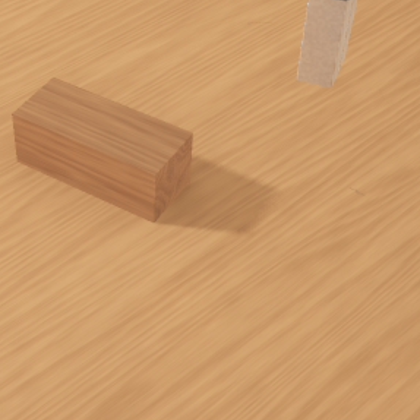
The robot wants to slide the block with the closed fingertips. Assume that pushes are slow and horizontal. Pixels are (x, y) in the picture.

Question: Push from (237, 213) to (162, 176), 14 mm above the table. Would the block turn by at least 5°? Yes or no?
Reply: No
